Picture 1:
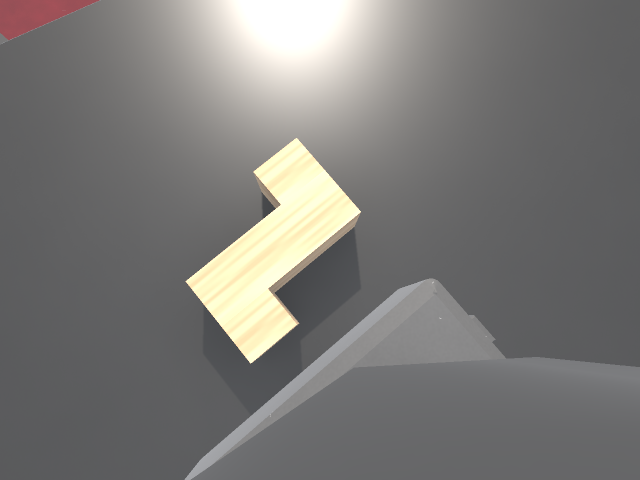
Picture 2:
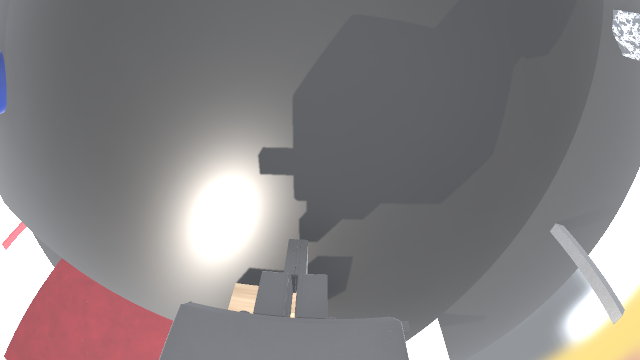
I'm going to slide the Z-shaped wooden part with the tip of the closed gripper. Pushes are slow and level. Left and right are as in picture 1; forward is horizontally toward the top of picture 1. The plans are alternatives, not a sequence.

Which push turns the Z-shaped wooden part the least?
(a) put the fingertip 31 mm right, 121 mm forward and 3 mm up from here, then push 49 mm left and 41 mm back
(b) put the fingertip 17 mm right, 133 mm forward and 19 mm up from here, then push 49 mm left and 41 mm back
(a)

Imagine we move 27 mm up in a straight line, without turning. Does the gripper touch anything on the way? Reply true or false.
false

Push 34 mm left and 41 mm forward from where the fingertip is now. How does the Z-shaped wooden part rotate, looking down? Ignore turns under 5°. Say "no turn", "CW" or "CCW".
CW

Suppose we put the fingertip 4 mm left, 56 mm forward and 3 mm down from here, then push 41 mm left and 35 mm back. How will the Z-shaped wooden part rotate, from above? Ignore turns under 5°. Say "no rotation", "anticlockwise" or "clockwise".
clockwise

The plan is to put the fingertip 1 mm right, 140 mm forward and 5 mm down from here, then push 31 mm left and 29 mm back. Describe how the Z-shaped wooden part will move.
It slides, and turns counterclockwise by about 15° (seen from above).

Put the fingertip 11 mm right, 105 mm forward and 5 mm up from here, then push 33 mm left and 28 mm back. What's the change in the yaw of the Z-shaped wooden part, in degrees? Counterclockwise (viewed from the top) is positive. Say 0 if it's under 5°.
0

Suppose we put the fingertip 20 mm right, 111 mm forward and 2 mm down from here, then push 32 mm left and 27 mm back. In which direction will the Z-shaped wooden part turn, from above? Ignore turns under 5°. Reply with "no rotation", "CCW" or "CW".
no rotation

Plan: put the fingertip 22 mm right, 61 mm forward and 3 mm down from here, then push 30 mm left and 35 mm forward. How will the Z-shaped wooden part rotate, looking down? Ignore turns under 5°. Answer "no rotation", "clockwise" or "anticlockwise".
anticlockwise

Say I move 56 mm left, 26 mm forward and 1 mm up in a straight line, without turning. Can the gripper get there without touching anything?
No.
